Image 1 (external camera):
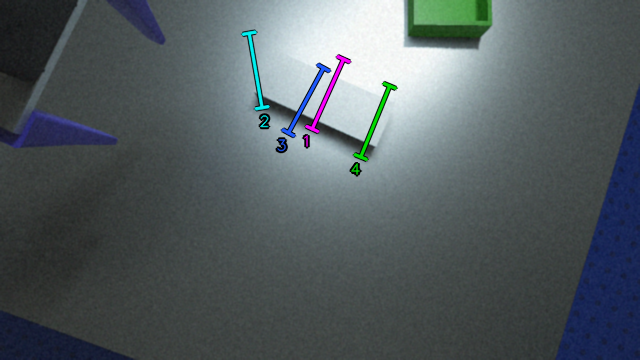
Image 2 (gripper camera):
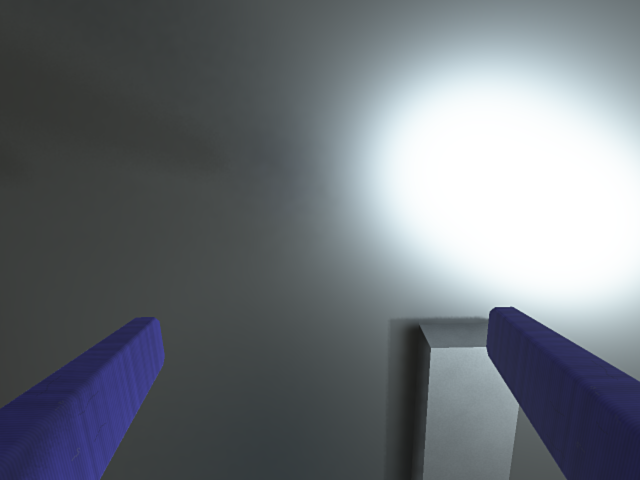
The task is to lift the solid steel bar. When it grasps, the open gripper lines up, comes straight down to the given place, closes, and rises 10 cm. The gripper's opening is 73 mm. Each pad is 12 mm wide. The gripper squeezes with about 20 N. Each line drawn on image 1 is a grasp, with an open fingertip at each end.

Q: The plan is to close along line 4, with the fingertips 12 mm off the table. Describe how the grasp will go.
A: It swings in the fingers, since they grip too far from its center of mass.
